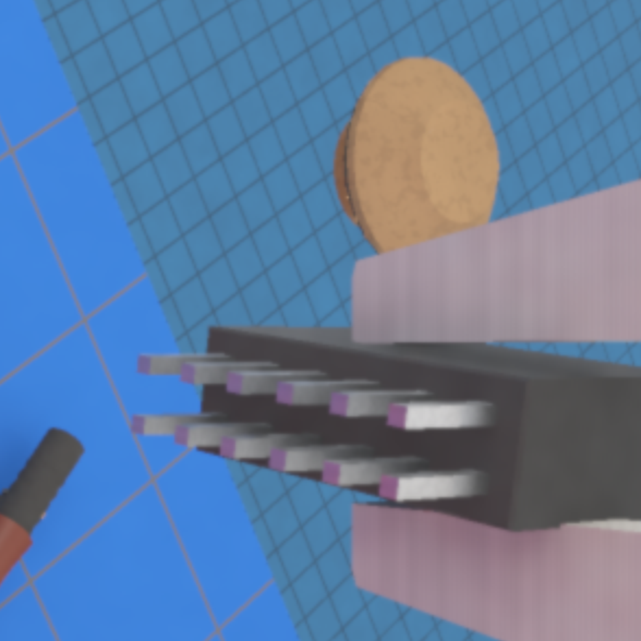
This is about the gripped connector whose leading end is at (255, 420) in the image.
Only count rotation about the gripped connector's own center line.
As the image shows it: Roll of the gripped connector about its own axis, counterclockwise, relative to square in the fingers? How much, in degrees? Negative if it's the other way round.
-7.9
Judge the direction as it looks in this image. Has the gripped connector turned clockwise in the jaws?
yes
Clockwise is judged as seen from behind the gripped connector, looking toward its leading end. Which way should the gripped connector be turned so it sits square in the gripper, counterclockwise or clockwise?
clockwise
